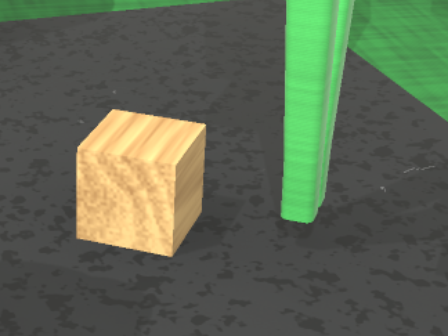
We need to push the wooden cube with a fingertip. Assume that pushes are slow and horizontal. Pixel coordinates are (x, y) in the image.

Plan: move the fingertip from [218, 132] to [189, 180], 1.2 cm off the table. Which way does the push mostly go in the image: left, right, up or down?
down

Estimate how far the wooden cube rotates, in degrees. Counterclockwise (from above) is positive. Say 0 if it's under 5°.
-31
